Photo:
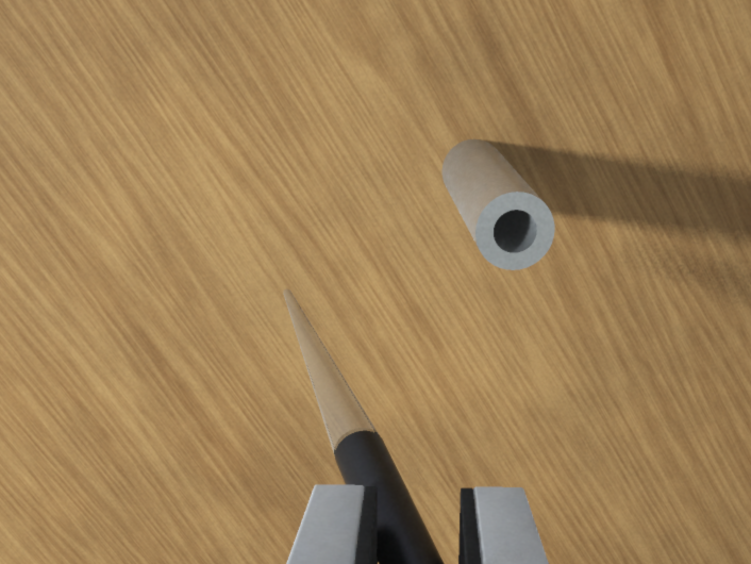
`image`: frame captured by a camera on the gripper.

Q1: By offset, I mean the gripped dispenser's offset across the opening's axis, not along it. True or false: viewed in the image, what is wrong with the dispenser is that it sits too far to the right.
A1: False
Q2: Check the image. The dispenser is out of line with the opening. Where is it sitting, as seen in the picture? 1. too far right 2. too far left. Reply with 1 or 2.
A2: 2
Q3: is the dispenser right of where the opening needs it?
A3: no
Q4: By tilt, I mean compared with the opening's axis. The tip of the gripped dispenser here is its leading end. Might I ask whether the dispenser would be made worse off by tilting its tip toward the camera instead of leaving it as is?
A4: Yes
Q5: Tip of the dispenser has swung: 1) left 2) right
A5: 1
